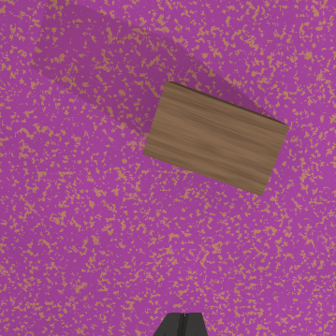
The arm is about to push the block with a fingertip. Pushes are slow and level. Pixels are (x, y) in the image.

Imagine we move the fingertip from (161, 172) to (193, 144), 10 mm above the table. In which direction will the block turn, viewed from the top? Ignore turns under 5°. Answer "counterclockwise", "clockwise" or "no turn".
clockwise
